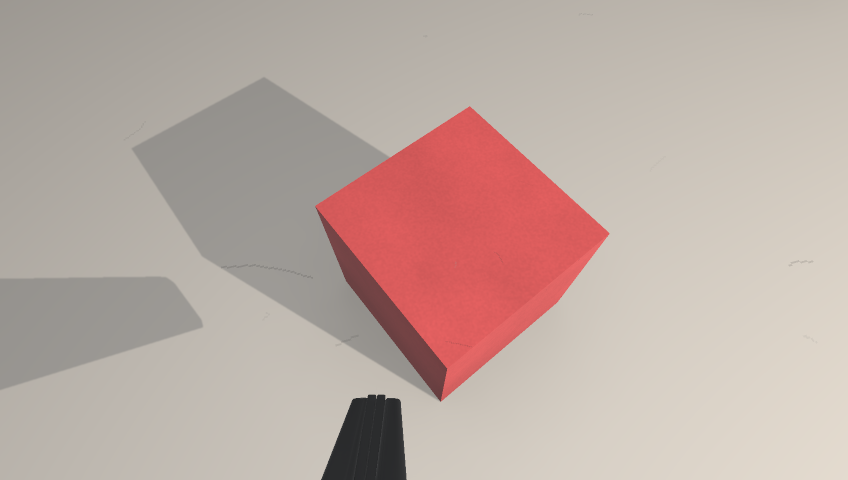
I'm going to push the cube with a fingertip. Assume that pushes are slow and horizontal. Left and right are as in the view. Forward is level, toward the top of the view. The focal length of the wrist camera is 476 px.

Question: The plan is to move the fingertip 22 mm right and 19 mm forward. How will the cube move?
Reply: It slides, and turns counterclockwise by about 15° (seen from above).
